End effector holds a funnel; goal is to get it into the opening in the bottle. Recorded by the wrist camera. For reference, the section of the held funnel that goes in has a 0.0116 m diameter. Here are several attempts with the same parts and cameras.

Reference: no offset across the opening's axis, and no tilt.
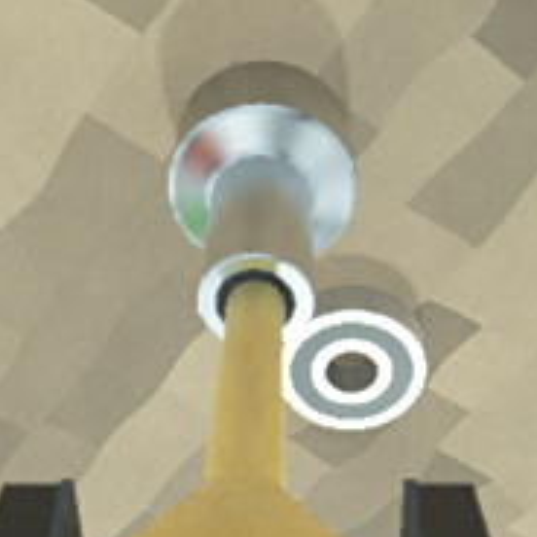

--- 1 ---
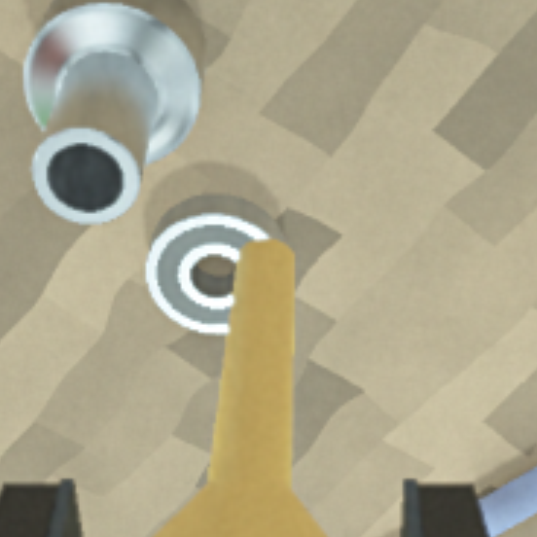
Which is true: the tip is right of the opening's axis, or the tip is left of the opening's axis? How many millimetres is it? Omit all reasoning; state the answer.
32.0 mm right
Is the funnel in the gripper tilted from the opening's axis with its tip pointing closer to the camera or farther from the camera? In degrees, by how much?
11 degrees closer
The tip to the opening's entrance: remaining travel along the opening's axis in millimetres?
26.6 mm

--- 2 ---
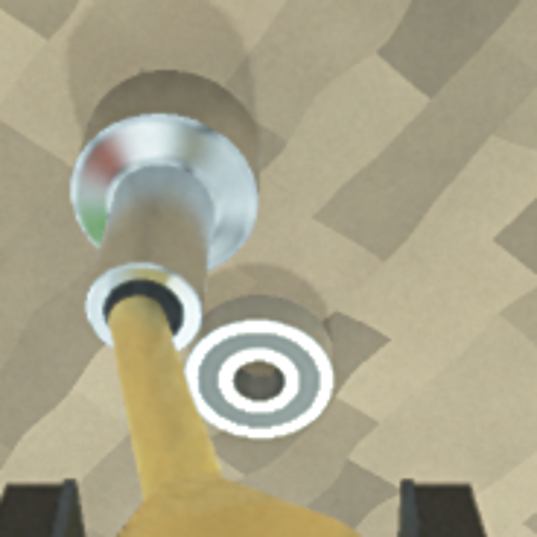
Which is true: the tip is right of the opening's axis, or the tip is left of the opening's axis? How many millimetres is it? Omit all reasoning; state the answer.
1.0 mm left
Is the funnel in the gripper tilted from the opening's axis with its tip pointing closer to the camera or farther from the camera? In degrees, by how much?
6 degrees farther
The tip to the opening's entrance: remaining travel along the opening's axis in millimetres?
2.2 mm

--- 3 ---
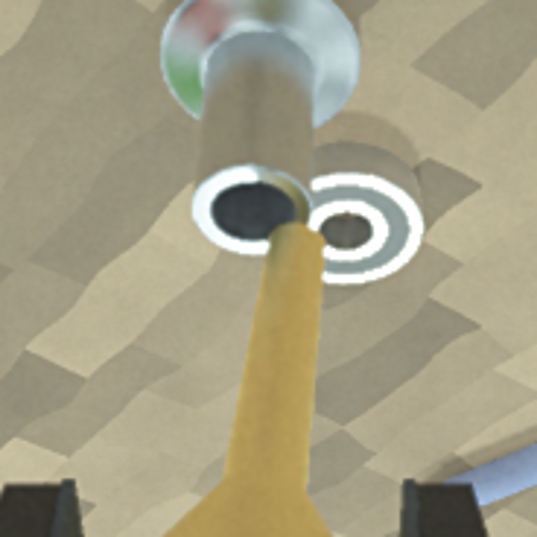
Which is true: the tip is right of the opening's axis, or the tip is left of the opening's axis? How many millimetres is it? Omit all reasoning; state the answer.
7.2 mm right
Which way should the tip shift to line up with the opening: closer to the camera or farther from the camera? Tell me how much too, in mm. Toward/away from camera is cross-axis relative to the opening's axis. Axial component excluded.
3.0 mm closer
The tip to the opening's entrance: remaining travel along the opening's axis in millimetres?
3.6 mm

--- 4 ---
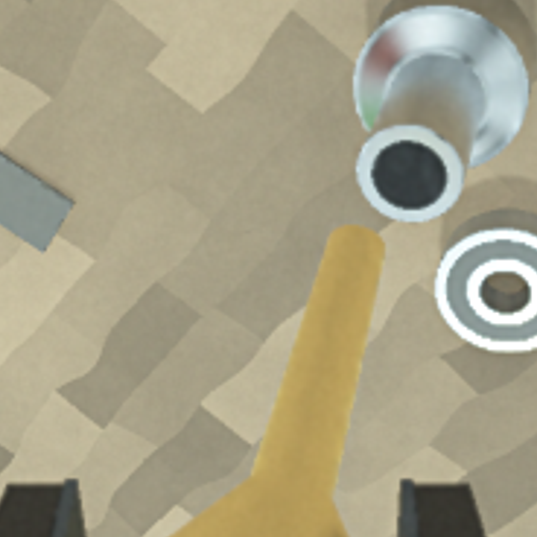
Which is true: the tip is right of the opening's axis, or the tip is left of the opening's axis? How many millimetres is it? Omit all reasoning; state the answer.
4.0 mm left
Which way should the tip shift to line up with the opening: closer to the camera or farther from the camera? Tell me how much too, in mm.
1.8 mm farther
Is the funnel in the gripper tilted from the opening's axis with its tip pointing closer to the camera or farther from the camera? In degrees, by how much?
15 degrees closer
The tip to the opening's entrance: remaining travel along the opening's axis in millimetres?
31.0 mm

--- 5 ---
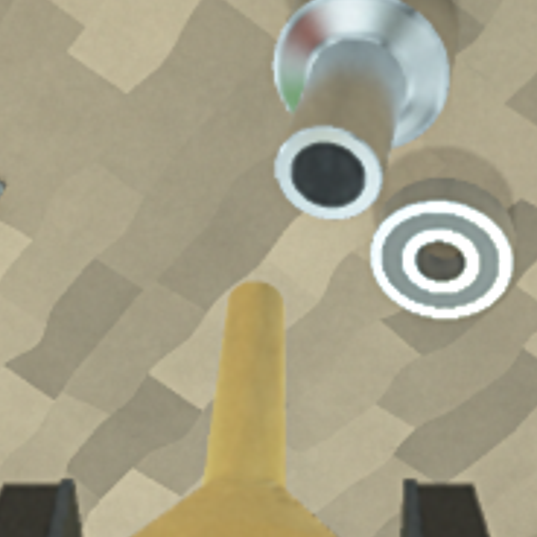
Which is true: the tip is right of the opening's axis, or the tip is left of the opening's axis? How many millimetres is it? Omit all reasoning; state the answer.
4.7 mm left
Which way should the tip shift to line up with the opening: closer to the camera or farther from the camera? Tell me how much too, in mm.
9.5 mm closer
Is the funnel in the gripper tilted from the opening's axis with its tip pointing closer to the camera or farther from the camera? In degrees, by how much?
7 degrees farther
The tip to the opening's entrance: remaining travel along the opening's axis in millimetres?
28.4 mm

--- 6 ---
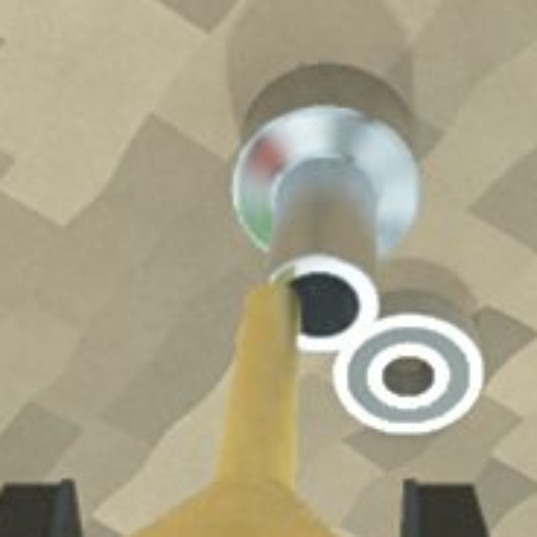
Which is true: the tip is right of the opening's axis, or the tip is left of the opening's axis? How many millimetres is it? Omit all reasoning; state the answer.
7.8 mm left
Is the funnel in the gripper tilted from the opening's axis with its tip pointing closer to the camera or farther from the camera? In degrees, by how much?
0 degrees
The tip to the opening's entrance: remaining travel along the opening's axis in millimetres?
0.2 mm

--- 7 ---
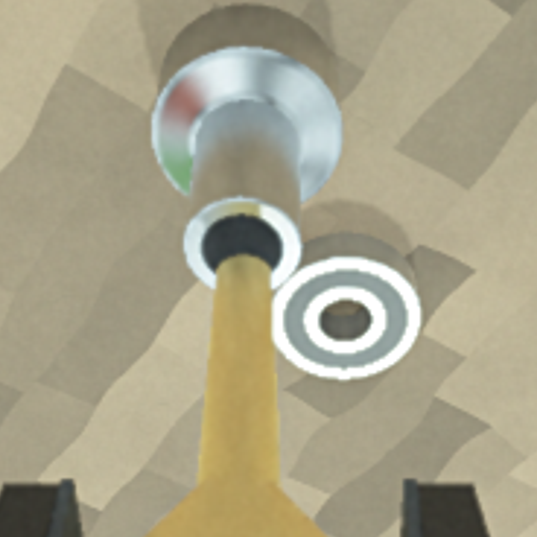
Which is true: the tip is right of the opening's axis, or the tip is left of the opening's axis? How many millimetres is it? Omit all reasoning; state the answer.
0.4 mm right
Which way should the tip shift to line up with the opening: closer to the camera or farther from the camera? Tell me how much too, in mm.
3.3 mm closer
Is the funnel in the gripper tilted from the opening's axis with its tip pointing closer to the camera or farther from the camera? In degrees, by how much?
4 degrees closer
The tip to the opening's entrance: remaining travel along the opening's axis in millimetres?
3.3 mm
